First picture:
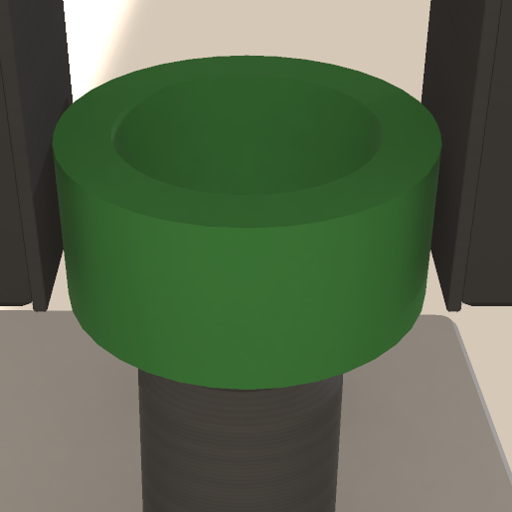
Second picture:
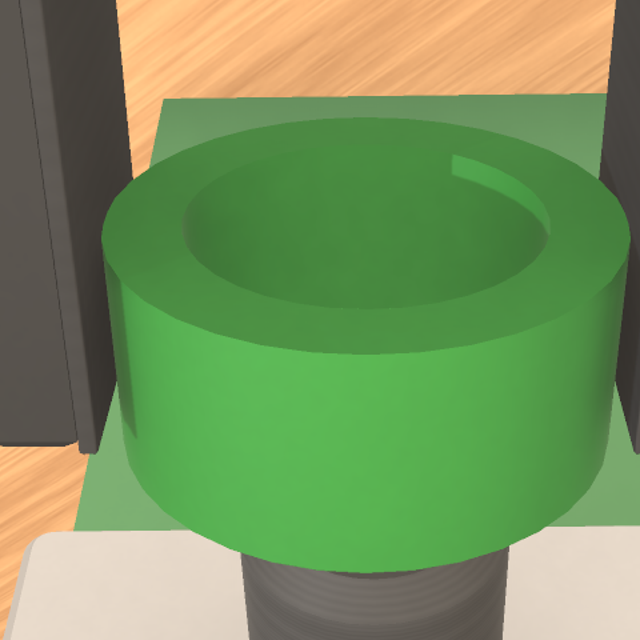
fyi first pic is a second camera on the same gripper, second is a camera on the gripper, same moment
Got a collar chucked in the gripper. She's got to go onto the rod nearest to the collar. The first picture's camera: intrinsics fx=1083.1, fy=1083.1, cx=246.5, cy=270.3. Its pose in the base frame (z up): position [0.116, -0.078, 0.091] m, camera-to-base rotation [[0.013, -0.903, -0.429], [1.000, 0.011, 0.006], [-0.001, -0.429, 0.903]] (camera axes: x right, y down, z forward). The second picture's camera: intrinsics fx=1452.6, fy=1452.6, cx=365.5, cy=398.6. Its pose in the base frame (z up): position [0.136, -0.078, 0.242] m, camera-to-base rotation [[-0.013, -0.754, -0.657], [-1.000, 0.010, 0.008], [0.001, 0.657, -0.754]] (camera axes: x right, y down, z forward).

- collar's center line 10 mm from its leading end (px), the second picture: [365, 280]

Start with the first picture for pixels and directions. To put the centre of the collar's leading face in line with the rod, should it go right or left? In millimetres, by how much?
left, 0.4 mm
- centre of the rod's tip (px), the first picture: [240, 349]
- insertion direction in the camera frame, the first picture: [-0.01, 0.90, 0.43]
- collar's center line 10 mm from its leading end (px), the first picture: [247, 175]
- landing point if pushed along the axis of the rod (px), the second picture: [367, 498]

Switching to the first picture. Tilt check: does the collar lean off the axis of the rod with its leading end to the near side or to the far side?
far side
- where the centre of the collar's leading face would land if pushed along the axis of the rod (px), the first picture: [246, 349]
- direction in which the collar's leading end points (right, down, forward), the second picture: [0.00, 0.84, 0.55]
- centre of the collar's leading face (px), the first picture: [247, 279]
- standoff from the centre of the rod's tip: 6.9 mm
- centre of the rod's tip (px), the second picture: [374, 498]
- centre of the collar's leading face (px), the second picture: [365, 421]
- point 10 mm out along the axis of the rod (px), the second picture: [372, 383]

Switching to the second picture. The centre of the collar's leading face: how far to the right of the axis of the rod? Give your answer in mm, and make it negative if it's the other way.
-0.4

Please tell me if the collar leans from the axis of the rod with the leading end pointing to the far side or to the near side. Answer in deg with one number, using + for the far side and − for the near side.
-8

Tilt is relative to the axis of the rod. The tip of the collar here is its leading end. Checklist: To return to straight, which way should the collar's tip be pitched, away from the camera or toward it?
The tip should be pitched 8° away from the camera.

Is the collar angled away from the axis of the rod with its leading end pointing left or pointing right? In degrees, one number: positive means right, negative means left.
-1
